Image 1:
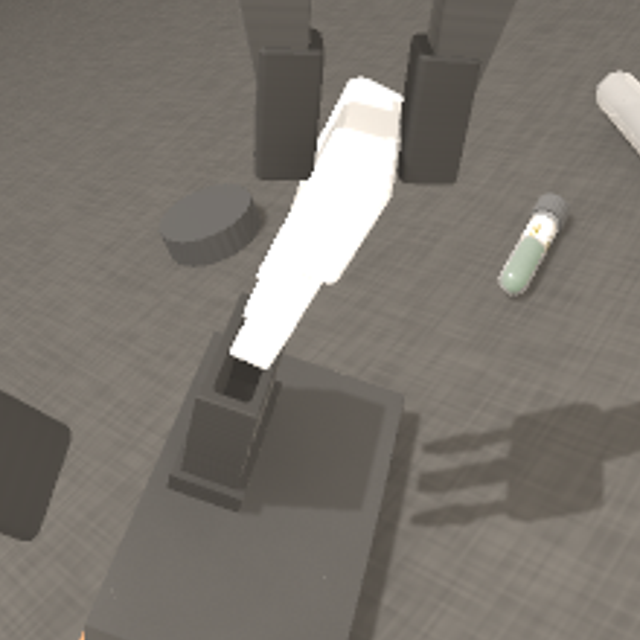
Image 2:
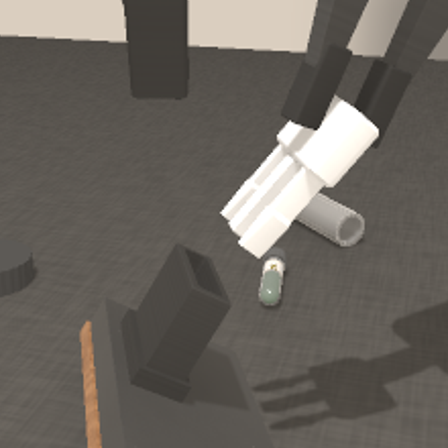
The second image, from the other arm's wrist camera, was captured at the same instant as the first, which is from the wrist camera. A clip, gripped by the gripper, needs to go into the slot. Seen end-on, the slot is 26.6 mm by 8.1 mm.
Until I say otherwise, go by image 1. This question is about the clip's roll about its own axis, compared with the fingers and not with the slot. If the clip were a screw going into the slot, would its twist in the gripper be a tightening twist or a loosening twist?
It would be a tightening twist of 15 degrees.
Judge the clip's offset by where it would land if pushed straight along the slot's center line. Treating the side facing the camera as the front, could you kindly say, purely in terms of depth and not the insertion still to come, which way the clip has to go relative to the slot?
Toward the back
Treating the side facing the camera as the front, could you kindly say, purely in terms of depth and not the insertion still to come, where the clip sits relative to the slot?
In front of it
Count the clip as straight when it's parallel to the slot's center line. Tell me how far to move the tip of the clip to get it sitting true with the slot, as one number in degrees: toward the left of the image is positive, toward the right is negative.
-10°
